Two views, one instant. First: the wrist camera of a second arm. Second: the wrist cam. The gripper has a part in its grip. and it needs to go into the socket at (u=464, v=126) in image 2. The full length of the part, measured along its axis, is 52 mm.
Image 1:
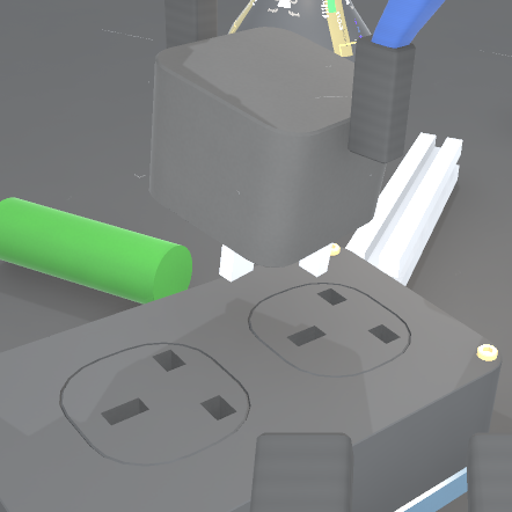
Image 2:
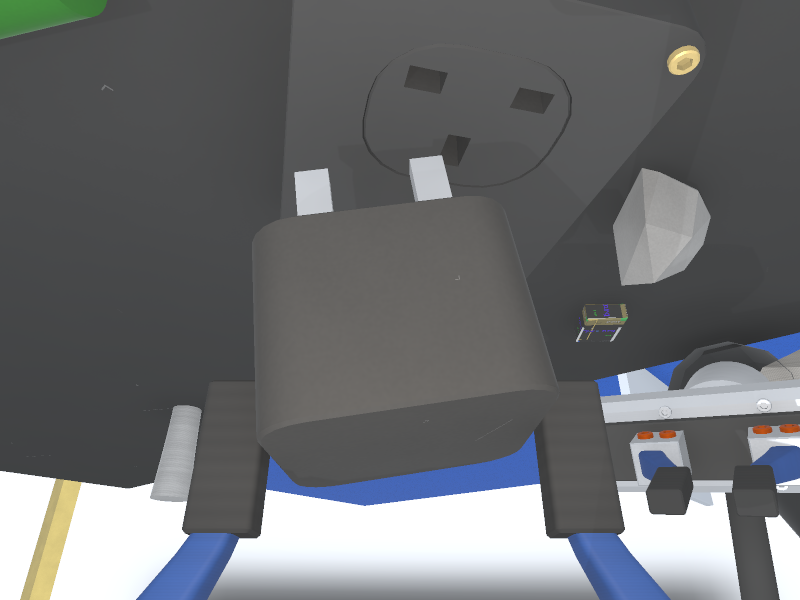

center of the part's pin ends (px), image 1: (256, 263)
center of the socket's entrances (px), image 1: (329, 326)
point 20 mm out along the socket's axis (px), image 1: (332, 260)
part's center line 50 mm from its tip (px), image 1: (282, 82)
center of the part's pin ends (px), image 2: (371, 200)
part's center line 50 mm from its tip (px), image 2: (408, 435)
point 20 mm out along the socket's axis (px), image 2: (468, 201)
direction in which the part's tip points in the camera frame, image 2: [-0.15, -0.87, 0.48]
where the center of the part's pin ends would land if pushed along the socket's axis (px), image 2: (373, 148)
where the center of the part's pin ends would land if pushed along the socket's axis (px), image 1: (257, 309)
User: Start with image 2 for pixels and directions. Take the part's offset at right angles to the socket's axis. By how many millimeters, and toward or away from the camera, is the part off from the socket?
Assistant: 6.2 mm away from the camera.
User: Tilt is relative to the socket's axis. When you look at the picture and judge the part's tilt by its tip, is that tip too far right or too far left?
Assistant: The tip is too far left.
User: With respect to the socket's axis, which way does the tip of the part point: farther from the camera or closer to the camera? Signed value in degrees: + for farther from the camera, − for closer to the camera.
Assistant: 0
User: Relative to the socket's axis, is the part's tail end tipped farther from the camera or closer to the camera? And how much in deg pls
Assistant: 0°
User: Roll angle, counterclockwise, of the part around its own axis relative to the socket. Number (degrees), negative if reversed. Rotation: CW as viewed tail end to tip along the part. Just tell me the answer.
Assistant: 13
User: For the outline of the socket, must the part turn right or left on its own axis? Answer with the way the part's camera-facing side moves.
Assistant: right
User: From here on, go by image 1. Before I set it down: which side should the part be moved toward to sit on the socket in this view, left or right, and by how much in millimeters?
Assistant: Right, 19.1 millimeters
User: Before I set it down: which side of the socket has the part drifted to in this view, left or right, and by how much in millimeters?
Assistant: Left, 19.1 millimeters
